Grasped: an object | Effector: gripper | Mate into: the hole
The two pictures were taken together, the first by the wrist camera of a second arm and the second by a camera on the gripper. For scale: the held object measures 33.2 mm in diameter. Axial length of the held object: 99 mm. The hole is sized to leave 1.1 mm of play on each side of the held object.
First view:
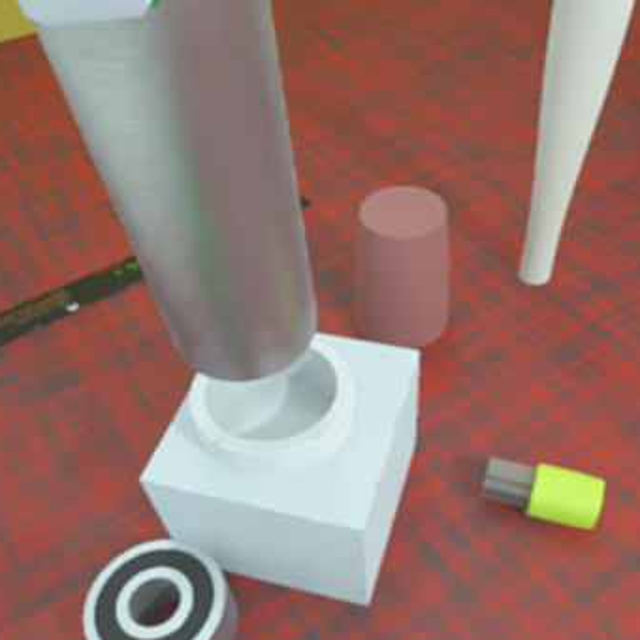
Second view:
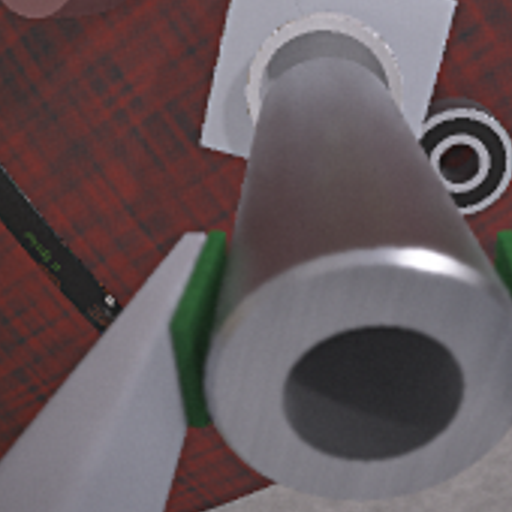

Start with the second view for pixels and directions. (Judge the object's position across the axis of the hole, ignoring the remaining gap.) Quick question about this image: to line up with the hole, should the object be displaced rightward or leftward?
It should be displaced leftward.
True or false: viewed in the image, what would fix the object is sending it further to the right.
False
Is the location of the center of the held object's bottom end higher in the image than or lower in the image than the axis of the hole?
lower
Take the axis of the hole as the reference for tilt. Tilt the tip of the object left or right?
Right
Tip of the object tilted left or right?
Left
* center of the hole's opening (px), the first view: [271, 387]
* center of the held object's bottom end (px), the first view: [245, 324]
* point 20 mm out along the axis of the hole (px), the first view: [258, 331]
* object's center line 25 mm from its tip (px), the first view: [221, 239]
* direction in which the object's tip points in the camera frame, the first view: [0.04, 0.51, 0.86]
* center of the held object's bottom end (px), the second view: [328, 126]
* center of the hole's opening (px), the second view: [324, 95]
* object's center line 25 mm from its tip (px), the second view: [333, 160]
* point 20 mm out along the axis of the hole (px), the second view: [319, 113]
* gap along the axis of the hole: 24.5 mm
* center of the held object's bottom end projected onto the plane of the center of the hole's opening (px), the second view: [332, 102]
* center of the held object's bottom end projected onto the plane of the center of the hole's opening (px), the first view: [262, 394]
